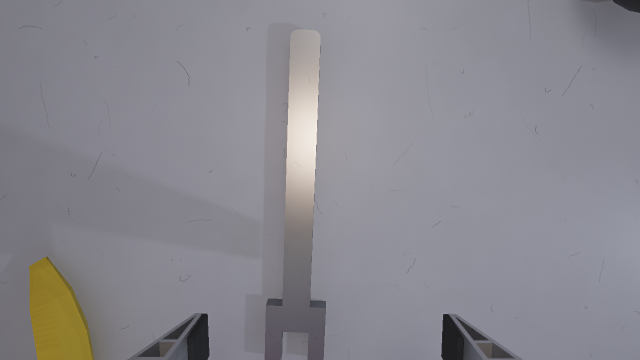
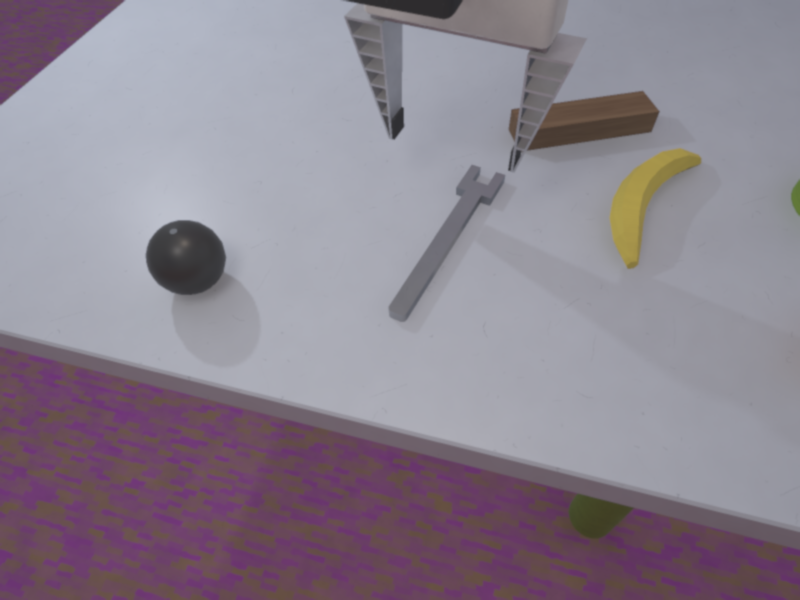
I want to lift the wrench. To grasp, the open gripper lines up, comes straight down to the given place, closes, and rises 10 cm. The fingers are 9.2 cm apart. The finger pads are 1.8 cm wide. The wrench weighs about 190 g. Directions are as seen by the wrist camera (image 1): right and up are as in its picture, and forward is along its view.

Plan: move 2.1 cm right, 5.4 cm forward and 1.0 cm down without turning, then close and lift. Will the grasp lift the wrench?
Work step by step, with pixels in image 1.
Open fingertips: (276, 312) and (448, 313)
Their height above the table: 0.6 cm
Way in: a finger hits the wrench at (272, 329).
Answer: No.

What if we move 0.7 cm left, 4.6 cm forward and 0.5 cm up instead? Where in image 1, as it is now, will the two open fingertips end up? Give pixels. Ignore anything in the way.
(220, 290) and (400, 290)

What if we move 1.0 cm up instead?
(208, 308) and (441, 308)
